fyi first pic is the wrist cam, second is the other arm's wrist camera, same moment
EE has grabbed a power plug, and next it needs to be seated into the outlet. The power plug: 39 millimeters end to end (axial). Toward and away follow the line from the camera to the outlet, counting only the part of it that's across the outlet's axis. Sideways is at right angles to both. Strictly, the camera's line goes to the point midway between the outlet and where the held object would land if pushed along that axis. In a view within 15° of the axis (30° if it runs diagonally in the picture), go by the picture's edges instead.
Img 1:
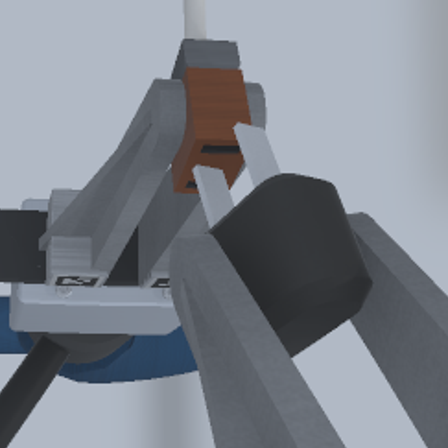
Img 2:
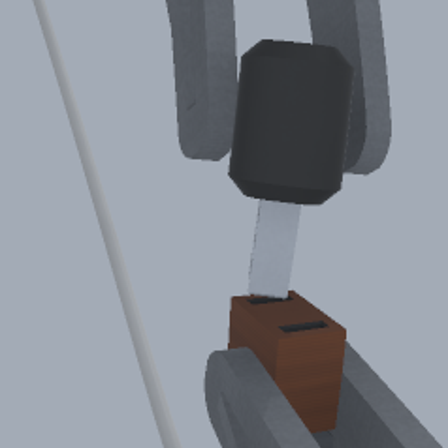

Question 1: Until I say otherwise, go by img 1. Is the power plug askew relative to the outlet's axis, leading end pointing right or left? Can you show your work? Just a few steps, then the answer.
Leading end at (227, 147)
30 mm back along its center line: (274, 292)
If it were straight, that would be at (246, 299)
The difference has a component of 28.5 px right
At about 6.07 px/mm, that's 28.5 / 6.07 = 4.7 mm
Its back end leans asin(4.7 / 30) = 9° that way, so its leading end points left
So: left
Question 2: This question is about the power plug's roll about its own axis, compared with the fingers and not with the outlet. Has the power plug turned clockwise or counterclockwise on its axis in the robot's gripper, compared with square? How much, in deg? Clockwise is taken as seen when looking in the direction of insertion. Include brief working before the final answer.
Across its leading end, its midline runs from (204, 170) to (250, 124)
Square in the fingers, that would run from (218, 170) to (236, 123)
So it's rolled about 24° clockwise
So: 24° clockwise
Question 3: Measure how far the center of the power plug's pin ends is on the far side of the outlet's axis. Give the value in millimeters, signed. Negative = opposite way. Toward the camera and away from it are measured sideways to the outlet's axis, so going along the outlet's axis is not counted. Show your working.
Img 1: leading end at (227, 147), outlet at (212, 167)
Img 2: leading end at (266, 287), outlet at (286, 312)
Let g be the gap along the axis, d the offset away from img 1's camera, and s the offset to the right in img 1
s ≈ 3.2 mm
In img 1 it looks -3.2 mm out along the axis: 0.85 g + 0.52 d - 0.01 s = -3.2
In img 2 it looks 4.0 mm out along the axis: 0.94 g - 0.24 d + 0.25 s = 4.0
Solving: g = 1.3 mm, d = -8.2 mm
So: -8.2
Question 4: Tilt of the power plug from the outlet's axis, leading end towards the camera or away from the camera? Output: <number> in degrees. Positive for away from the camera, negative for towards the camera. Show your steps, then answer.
If it were straight, the power plug would be seen about 58° from end-on
It's seen about 57° from end-on
Its back end leans 58 - 57 = 1° towards the camera, so its leading end points away from the camera
So: 1
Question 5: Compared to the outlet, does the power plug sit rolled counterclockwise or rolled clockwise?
clockwise
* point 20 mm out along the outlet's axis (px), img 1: (223, 262)
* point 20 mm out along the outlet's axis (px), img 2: (293, 186)
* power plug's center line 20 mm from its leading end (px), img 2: (283, 166)
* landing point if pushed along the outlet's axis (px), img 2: (266, 294)
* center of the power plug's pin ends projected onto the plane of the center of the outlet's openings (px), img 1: (226, 142)
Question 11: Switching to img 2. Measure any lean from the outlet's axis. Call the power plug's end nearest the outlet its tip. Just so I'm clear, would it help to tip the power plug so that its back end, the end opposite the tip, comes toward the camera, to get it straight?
Yes
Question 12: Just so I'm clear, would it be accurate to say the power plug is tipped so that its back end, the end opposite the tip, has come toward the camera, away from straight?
No
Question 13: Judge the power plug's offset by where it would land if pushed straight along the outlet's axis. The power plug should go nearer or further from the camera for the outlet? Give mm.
Nearer, 8.1 mm.
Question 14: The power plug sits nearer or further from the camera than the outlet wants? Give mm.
Further, 8.1 mm.
